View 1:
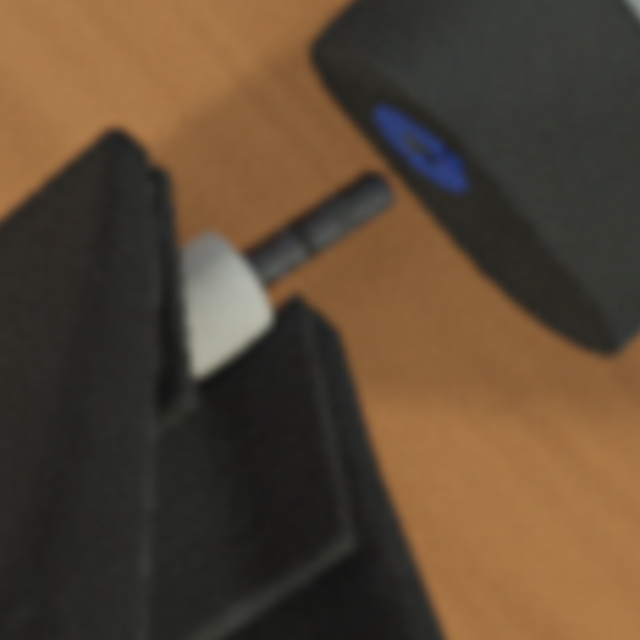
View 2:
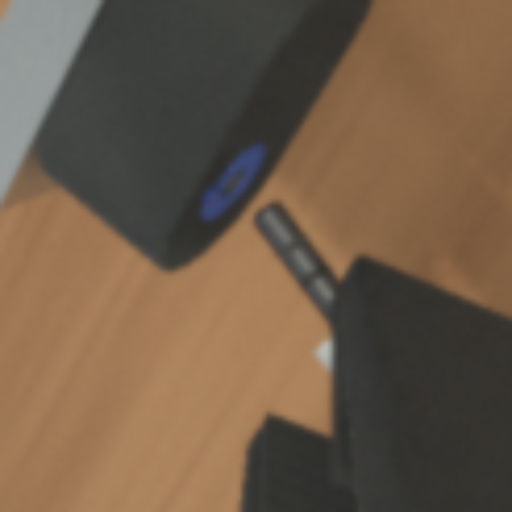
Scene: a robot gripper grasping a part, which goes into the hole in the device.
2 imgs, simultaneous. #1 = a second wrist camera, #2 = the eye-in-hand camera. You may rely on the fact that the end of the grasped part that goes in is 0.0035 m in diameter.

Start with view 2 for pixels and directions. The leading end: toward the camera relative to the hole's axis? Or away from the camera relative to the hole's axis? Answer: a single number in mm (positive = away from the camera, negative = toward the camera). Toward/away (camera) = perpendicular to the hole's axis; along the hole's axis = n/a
0

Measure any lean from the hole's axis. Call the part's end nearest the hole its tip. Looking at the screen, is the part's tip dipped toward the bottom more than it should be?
No

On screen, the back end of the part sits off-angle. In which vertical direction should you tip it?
Up

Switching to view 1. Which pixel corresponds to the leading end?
(384, 185)

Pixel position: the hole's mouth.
(419, 148)

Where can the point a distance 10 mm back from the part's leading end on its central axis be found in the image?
(279, 253)

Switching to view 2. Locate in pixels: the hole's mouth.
(233, 182)

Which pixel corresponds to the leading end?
(263, 208)

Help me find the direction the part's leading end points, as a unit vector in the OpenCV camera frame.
[-0.60, -0.80, -0.05]

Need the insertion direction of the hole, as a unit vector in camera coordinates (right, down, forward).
[-0.76, -0.64, 0.09]

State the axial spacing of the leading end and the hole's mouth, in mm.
4 mm

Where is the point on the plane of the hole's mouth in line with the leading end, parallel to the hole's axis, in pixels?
(232, 183)

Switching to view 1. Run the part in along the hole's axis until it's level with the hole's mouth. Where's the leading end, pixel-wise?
(419, 148)
